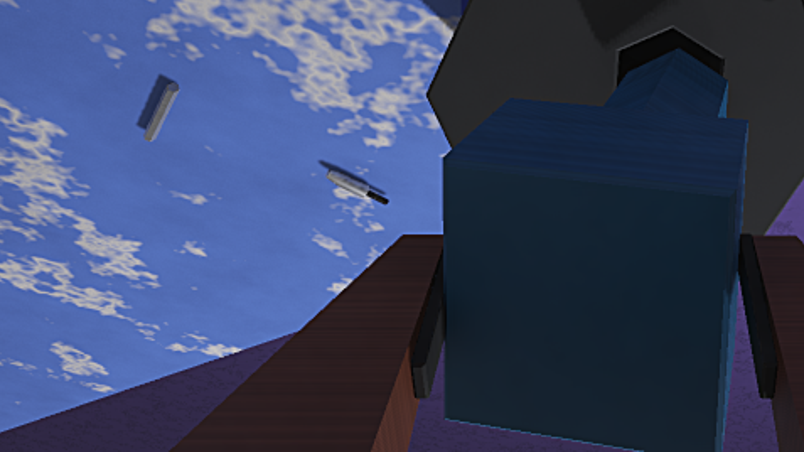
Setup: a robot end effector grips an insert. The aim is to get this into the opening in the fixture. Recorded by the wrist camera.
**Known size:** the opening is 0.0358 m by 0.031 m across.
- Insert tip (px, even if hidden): (677, 102)
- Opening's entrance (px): (667, 82)
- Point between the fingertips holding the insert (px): (600, 247)
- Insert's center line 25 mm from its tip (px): (664, 130)
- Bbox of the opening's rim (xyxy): [615, 31, 720, 130]
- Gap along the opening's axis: 6.7 mm
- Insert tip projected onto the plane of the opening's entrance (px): (676, 92)
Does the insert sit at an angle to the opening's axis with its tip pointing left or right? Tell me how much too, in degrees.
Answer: 9° right
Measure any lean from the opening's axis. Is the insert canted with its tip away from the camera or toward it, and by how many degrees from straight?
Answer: Tip away from the camera, 12°
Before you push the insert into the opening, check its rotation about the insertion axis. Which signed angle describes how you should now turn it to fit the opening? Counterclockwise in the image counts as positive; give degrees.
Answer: -3°
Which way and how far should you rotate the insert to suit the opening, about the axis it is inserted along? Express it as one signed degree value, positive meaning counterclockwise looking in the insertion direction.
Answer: -3°
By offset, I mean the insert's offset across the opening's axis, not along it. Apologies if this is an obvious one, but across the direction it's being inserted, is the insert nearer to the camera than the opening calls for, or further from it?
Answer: further
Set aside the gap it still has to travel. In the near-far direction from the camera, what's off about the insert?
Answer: It's too far from the camera.
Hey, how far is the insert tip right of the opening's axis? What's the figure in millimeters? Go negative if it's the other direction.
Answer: 2.6
